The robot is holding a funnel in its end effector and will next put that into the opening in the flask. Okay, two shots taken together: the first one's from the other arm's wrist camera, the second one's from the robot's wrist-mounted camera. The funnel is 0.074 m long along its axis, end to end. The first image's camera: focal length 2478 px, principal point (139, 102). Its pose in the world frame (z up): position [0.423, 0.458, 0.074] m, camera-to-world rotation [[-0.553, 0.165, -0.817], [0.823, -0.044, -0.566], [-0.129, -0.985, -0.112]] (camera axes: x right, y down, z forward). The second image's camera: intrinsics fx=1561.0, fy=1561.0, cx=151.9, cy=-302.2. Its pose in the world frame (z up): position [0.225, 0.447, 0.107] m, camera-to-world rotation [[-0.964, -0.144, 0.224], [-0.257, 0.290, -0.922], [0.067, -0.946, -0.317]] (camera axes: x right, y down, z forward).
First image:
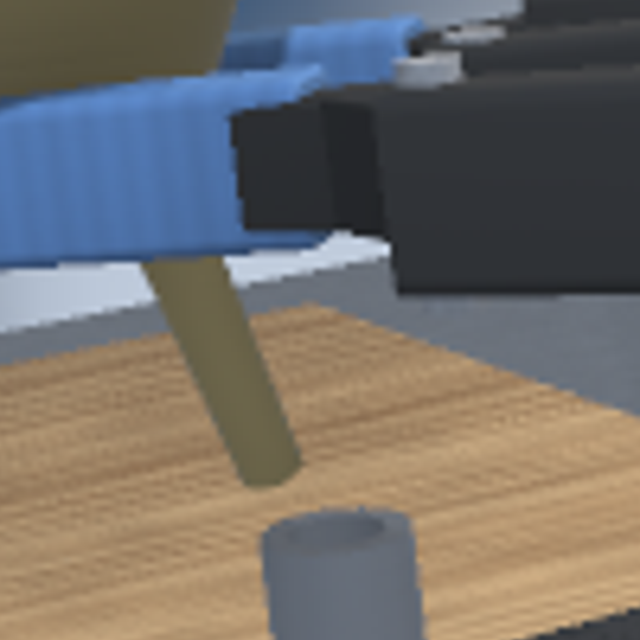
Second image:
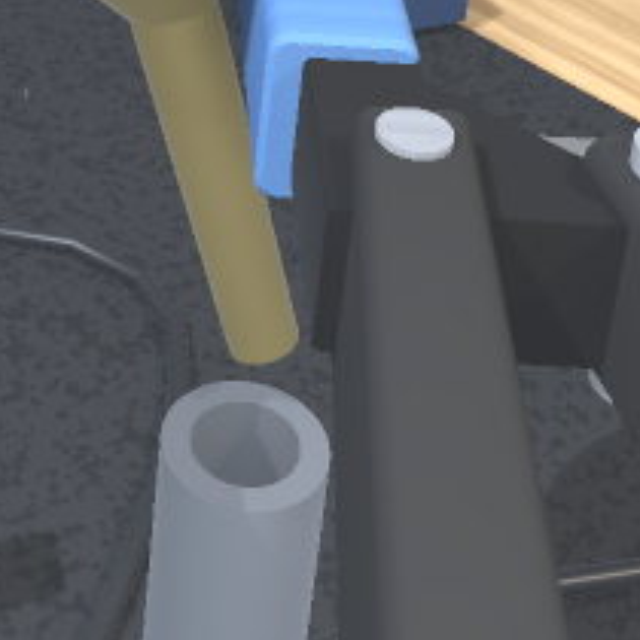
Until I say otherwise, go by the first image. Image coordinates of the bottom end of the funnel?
(272, 470)

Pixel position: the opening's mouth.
(335, 530)

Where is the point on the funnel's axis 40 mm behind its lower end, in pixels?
(109, 91)

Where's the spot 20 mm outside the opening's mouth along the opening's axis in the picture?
(308, 313)

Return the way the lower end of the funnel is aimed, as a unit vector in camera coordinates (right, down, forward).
[0.37, 0.86, 0.35]

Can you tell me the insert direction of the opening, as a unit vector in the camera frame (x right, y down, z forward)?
[0.13, 0.99, 0.11]

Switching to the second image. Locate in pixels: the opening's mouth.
(245, 443)

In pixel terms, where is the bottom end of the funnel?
(264, 342)

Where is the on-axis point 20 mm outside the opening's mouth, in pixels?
(267, 239)

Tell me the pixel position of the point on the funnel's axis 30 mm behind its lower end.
(175, 14)

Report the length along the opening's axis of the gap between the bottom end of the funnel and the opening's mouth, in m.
0.0053 m

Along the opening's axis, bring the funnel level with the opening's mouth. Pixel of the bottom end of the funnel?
(258, 393)

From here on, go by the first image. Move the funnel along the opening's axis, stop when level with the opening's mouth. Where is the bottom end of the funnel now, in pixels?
(279, 527)

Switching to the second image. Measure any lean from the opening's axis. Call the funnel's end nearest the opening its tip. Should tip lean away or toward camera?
away

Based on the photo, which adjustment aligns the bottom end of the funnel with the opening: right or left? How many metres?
Left, 0.0007 m

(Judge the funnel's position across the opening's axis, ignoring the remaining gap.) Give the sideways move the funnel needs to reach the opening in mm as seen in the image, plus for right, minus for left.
-0.7 mm

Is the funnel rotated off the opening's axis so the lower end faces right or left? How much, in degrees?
Right, 20°

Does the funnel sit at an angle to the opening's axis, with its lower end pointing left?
No

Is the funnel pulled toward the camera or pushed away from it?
pushed

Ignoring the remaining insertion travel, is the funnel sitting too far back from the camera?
Yes.

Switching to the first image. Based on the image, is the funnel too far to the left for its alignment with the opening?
Yes

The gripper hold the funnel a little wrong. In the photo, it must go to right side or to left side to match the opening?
Right side
